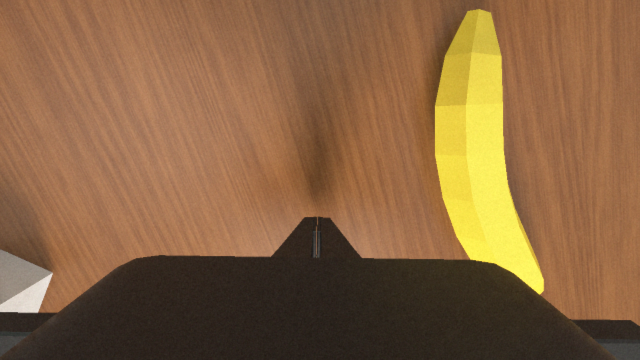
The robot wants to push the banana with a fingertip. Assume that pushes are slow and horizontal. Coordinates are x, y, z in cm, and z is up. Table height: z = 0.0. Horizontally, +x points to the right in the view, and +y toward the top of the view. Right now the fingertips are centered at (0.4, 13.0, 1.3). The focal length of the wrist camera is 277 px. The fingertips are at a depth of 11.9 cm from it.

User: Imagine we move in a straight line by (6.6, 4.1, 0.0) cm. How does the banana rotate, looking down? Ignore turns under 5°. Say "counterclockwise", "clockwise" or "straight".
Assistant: clockwise
